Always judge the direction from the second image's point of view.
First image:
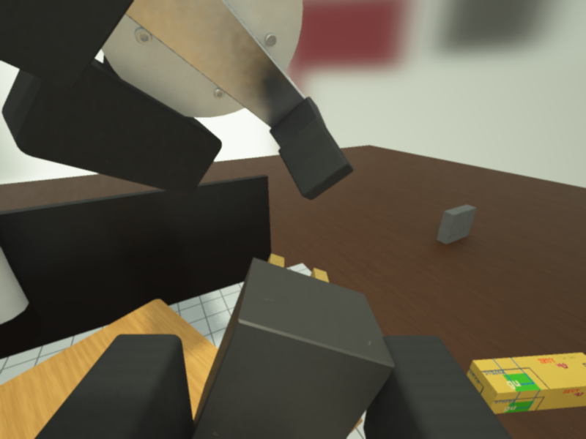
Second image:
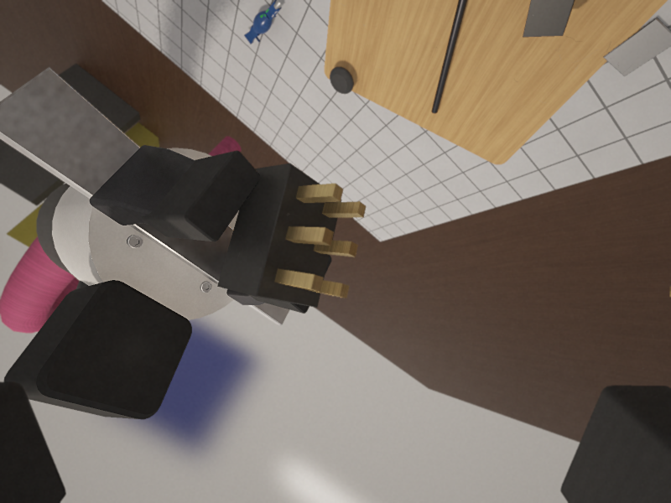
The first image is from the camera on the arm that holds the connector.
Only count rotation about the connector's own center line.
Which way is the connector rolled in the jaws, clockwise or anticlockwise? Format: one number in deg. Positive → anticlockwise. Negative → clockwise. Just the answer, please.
20
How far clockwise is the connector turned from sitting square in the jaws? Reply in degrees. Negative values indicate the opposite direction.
-20
